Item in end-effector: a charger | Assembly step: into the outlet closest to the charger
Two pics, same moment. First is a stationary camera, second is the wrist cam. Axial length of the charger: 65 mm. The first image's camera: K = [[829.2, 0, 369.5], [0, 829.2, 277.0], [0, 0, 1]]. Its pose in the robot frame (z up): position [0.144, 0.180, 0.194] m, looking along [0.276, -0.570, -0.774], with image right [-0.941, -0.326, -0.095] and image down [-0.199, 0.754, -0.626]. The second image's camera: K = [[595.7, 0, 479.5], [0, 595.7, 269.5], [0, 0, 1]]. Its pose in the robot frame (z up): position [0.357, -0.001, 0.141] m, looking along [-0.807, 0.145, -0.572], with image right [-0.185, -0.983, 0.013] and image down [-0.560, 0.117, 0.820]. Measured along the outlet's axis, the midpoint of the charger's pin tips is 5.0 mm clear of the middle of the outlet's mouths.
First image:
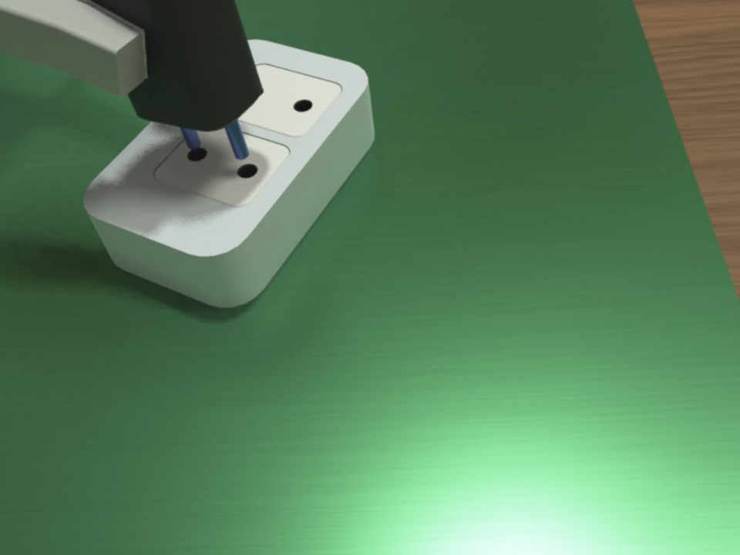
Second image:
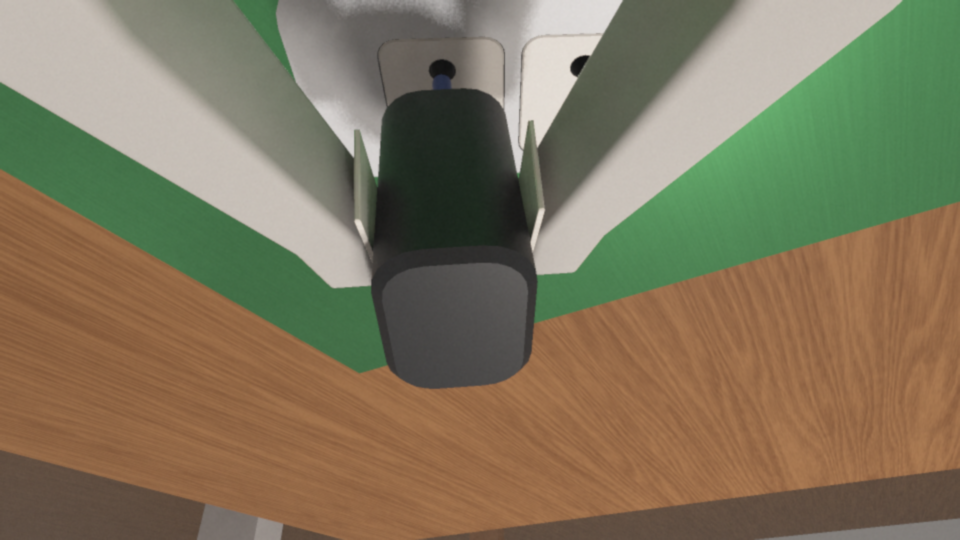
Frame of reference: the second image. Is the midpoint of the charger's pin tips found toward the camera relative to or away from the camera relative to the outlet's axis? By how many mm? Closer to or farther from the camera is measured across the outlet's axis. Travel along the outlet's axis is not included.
away, 0.3 mm
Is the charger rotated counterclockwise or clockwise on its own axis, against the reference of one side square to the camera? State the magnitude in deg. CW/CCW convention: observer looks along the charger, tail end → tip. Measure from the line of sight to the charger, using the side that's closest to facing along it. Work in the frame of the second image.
0°
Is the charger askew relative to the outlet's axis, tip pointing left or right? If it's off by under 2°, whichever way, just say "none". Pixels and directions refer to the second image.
left
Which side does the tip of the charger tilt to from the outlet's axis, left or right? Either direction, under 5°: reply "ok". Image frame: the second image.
ok
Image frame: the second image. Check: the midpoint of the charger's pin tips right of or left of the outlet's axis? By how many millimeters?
left, 0.2 mm
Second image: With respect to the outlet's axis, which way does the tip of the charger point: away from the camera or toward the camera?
away
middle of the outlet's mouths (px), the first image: (221, 162)
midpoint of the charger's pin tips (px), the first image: (218, 151)
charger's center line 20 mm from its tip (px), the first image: (196, 94)
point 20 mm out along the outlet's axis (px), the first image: (205, 111)
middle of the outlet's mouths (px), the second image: (445, 103)
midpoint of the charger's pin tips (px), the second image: (444, 118)
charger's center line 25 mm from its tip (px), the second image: (448, 184)
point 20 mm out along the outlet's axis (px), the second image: (443, 162)
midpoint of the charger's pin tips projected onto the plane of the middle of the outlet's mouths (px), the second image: (444, 104)
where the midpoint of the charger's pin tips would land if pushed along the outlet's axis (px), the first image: (222, 163)
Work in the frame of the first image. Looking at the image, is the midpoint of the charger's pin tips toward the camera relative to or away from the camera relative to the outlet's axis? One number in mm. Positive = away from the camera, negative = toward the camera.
-0.4
